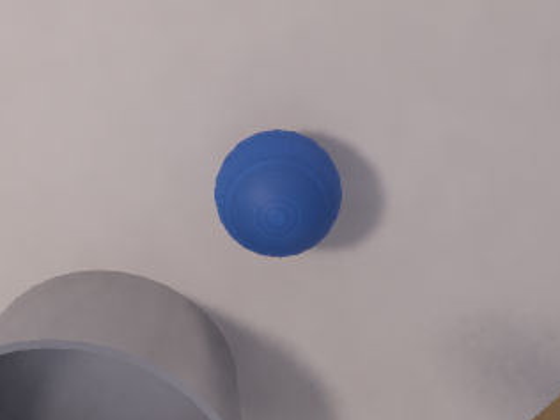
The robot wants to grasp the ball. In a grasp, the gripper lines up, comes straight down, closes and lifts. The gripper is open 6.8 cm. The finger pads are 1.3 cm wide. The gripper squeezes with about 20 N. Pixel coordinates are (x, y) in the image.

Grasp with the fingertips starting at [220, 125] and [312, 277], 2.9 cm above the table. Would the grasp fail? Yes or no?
No
